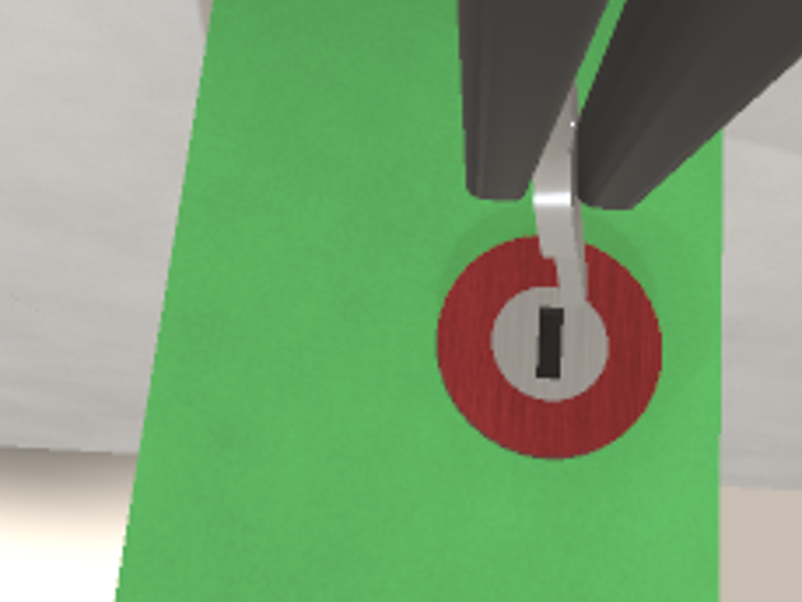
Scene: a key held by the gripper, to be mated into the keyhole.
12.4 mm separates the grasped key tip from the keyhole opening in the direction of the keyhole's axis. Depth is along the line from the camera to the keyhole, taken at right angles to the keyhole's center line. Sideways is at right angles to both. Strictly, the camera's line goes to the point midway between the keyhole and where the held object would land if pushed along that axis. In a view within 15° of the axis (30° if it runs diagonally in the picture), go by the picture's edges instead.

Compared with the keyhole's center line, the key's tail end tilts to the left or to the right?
Left

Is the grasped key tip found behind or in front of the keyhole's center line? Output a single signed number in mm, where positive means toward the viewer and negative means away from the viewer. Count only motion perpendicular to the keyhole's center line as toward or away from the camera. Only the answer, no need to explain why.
-4

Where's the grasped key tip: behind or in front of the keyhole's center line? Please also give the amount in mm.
Behind, 4 mm
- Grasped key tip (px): (575, 283)
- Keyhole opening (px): (549, 342)
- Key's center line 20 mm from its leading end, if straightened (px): (607, 231)
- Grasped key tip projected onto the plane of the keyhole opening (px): (559, 310)
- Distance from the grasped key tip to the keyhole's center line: 5 mm
